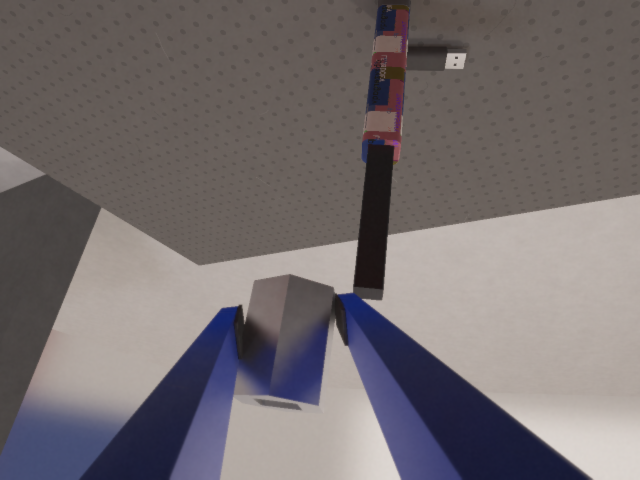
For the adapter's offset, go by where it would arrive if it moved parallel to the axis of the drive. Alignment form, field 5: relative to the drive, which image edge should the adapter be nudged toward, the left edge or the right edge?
Right edge
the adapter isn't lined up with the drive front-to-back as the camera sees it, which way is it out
forward, toward the camera
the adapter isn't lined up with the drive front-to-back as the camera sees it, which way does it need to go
back, away from the camera
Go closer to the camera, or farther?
Farther.
